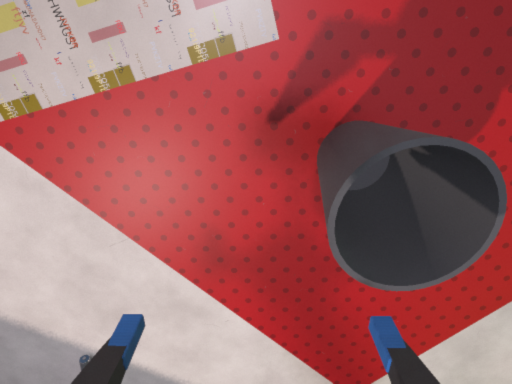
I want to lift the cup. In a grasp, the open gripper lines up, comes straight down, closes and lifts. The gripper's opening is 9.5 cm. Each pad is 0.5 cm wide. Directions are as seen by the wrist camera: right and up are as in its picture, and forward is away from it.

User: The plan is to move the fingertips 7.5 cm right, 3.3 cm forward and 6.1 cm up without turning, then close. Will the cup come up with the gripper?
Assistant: Yes.

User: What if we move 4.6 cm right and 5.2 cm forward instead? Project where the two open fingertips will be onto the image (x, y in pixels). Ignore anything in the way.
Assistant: [254, 283] and [415, 284]

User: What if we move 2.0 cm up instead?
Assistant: [144, 271] and [368, 273]

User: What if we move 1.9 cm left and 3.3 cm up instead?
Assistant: [100, 242] and [323, 243]
